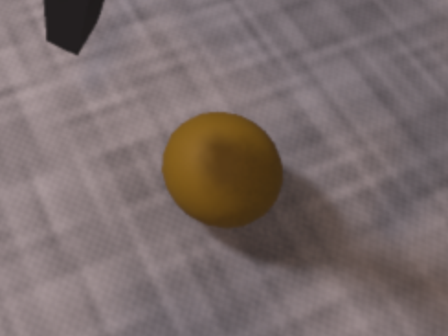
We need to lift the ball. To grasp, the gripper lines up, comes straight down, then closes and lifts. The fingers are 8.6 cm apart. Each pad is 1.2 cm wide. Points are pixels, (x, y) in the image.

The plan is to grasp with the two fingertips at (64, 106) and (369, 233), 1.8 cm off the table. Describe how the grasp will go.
It's held firmly, and lifts cleanly.
